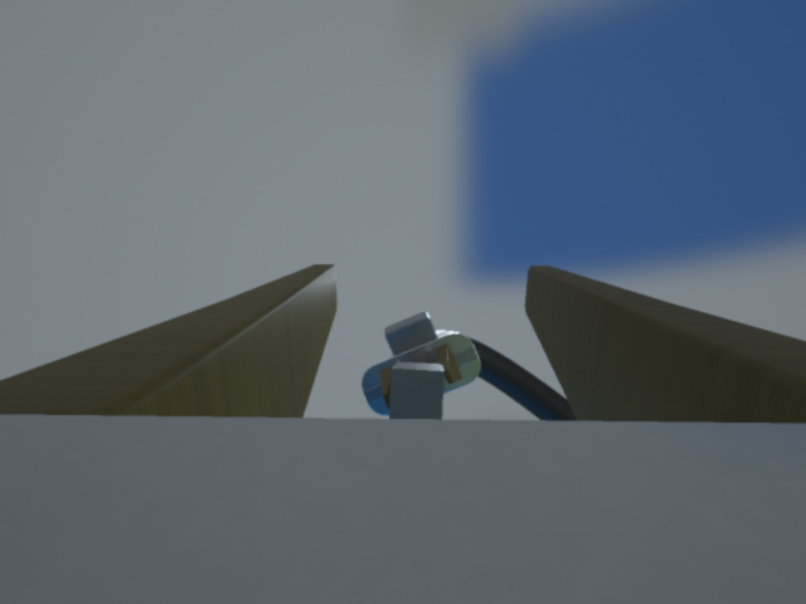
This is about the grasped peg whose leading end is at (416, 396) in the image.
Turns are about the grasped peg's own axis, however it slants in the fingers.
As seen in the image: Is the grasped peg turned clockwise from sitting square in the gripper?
Yes
